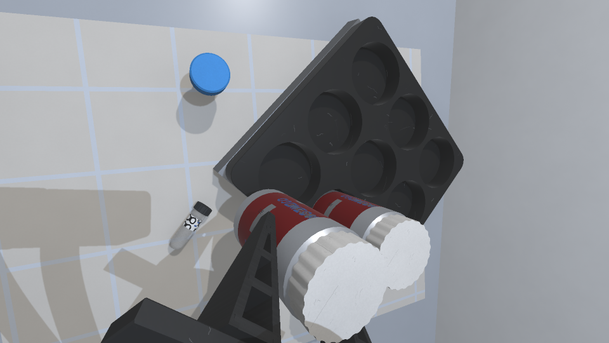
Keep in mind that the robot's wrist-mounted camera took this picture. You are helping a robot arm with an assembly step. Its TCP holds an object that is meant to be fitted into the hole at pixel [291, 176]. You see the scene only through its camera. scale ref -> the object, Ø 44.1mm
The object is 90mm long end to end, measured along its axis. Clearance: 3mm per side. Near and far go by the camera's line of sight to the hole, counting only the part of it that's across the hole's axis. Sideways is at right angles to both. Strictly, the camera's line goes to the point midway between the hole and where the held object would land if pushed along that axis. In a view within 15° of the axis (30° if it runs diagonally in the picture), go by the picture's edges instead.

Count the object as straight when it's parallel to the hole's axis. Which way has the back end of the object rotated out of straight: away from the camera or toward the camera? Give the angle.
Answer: Away from the camera, 3.9°
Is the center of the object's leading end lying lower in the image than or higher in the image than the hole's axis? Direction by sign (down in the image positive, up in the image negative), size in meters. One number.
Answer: 0.036
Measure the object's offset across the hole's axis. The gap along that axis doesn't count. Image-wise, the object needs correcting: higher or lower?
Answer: Higher
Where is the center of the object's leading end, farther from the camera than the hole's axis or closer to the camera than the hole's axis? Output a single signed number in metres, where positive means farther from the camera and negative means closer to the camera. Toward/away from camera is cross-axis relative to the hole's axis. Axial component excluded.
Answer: -0.005
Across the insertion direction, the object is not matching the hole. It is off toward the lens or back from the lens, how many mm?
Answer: Toward the lens, 5 mm.
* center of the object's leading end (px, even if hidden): (265, 220)
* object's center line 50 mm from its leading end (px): (300, 250)
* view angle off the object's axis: 29.0°
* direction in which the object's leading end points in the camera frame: [-0.49, -0.15, 0.86]
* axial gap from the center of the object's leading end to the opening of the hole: 0.011 m
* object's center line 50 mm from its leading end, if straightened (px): (295, 248)
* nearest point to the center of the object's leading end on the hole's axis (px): (297, 178)
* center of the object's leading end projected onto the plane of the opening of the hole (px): (260, 215)
